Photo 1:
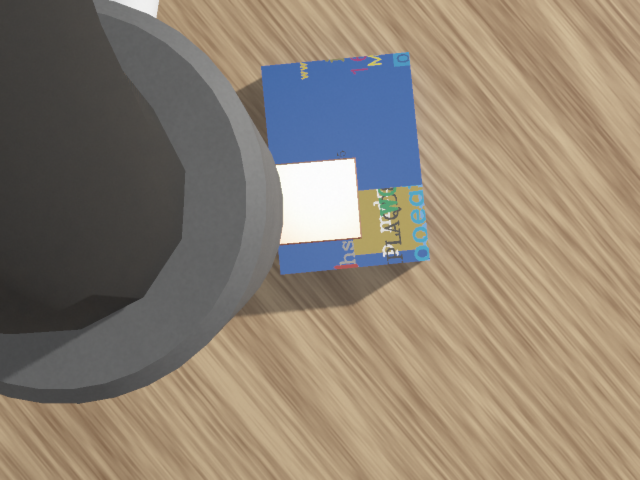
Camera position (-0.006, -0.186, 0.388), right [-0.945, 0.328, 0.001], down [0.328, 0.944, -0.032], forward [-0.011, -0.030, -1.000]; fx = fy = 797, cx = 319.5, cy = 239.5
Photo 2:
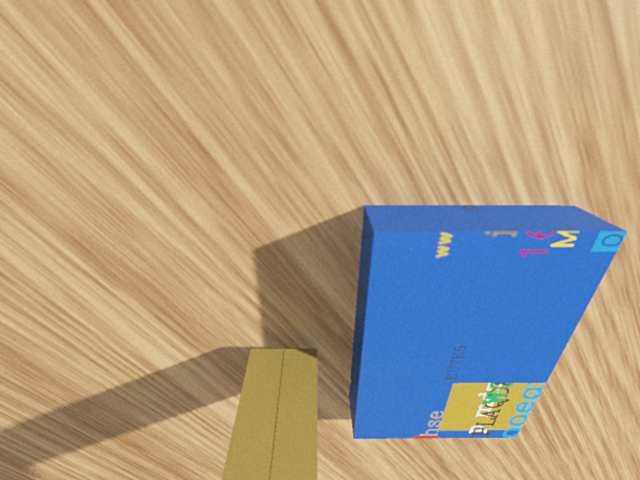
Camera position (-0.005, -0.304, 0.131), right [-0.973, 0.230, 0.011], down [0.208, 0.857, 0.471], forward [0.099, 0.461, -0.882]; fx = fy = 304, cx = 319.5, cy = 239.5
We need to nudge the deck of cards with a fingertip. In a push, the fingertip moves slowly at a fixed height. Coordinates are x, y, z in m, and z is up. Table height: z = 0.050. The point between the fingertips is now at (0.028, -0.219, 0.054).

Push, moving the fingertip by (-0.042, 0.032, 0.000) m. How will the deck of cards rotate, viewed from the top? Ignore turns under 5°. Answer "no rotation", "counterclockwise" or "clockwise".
counterclockwise

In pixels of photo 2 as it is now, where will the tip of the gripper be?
(410, 397)

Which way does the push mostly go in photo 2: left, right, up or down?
right

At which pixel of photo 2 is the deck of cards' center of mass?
(450, 336)

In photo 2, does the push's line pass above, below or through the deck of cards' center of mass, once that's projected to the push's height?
Below it
